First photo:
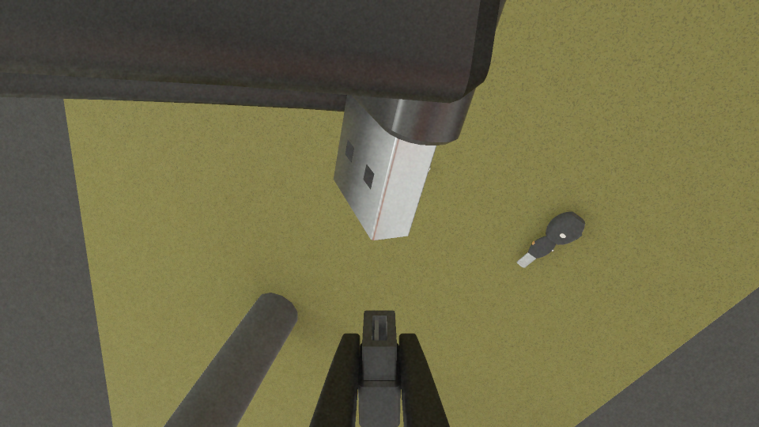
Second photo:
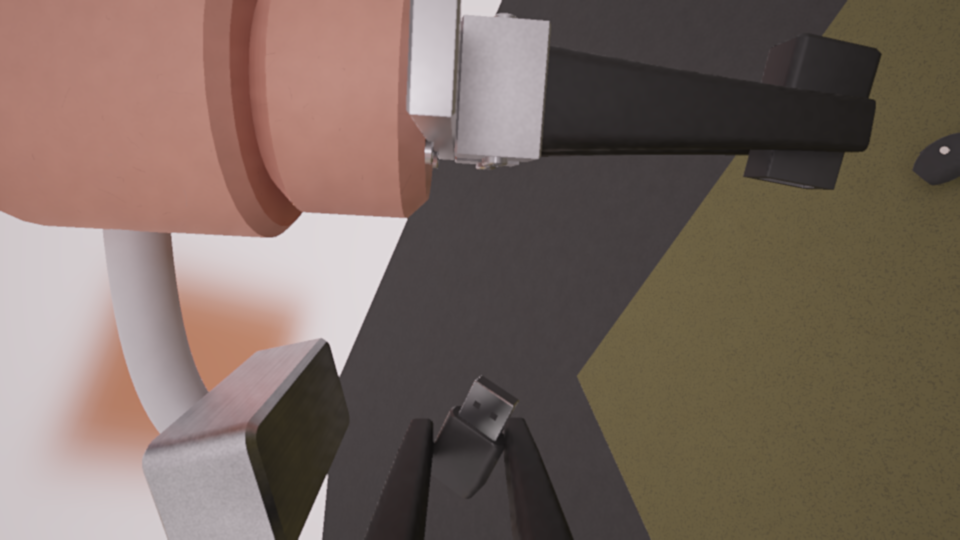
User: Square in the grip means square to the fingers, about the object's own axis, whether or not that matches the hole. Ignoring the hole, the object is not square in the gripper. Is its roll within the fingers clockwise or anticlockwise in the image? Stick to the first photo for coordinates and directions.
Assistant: Anticlockwise

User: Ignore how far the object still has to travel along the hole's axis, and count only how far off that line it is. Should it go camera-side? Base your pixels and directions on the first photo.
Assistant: No.

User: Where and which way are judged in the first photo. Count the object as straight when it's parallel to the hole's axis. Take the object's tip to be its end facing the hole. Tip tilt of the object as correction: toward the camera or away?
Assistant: As correction, the tip should be tilted 13° toward the camera.

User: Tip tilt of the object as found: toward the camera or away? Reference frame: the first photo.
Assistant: As found, the tip is tilted 13° away from the camera.

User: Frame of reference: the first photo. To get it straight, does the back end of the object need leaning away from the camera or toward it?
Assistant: Away from the camera

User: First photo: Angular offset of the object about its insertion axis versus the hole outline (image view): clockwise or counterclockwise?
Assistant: counterclockwise

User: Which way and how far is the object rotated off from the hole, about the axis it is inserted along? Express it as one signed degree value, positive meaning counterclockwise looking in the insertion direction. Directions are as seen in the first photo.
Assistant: +26°

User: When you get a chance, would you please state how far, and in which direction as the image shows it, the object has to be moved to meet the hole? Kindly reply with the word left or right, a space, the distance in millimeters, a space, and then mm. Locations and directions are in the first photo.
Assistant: right 1.8 mm

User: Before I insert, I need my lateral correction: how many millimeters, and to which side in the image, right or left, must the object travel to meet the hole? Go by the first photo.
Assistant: 1.8 mm, right

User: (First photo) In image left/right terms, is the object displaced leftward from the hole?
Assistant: Yes

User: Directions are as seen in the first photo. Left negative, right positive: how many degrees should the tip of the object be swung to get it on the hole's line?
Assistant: 12°
